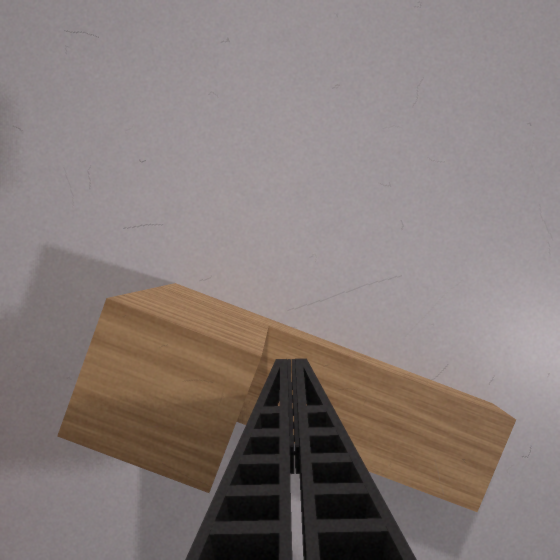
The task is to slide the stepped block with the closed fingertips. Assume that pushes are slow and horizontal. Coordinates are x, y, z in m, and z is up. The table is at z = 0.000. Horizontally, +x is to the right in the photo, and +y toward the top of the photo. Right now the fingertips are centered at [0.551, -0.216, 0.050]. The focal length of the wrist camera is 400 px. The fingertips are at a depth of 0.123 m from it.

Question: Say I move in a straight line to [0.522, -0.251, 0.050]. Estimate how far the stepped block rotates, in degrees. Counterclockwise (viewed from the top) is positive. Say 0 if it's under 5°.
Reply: 0

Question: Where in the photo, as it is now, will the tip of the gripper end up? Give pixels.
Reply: [197, 481]
